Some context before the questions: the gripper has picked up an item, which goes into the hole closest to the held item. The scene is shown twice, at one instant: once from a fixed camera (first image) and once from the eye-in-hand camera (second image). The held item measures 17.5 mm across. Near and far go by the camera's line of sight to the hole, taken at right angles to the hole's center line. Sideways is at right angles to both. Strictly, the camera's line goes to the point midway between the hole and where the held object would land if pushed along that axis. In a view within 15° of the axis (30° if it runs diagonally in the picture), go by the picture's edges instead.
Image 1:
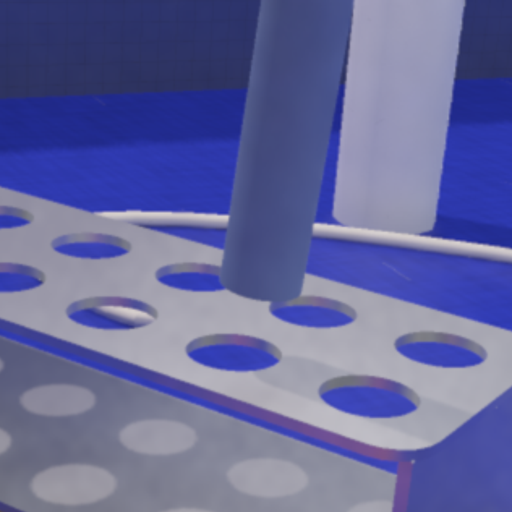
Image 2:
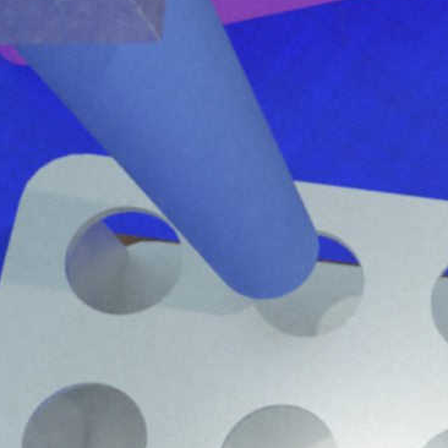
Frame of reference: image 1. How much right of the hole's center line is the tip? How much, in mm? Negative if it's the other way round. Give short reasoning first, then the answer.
Tip at x=260, y=284, hole at x=233, y=352
Gap along the axis ≈ 16.8 mm
Pushed straight in, it lands at x=254, y=358
Its miss has a component of 21.5 px right
Scale that way ≈ 4.63 px/mm
Offset = 21.5 / 4.63 = 4.6 mm
=> 4.6

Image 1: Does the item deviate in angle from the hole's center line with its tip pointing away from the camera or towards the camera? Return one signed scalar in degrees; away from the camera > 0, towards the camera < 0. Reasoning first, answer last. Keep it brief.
If it were straight, the item would be seen about 70° from end-on
It's seen about 68° from end-on
Its top leans 70 - 68 = 2° towards the camera, so its tip points away from the camera
=> 2

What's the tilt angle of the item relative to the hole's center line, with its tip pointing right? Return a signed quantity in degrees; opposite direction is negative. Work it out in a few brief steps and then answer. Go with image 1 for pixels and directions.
Tip at x=260, y=284
50 mm back along its center line: x=300, y=47
If it were straight, that would be at x=280, y=43
The difference has a component of 20.1 px right
At about 5.15 px/mm, that's 20.1 / 5.15 = 3.9 mm
Its top leans asin(3.9 / 50) = 4° that way, so its tip points left
=> -4

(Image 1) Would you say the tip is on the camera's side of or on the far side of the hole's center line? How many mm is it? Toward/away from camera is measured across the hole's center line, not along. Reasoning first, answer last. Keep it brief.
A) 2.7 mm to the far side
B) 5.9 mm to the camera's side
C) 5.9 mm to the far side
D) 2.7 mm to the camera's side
Image 1: tip at x=260, y=284, hole at x=233, y=352
Image 2: tip at x=266, y=248, hole at x=307, y=282
Let g be the gap along the axis, d the offset away from image 1's camera, and s the offset to the right in image 1
s ≈ 4.6 mm
In image 1 it looks 14.4 mm out along the axis: 0.92 g + 0.39 d = 14.4
In image 2 it looks 7.2 mm out along the axis: 0.31 g - 0.94 d - 0.13 s = 7.2
Solving: g = 16.8 mm, d = -2.7 mm
=> D
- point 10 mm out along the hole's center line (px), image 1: x=236, y=308
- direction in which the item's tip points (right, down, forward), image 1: [-0.15, 0.89, 0.44]
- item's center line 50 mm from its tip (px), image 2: x=163, y=92
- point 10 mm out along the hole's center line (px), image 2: x=302, y=265
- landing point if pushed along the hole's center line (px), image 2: x=278, y=279

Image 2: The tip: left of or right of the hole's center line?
left

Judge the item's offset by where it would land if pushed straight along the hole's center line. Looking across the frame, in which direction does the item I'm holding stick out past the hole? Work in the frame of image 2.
To the left.
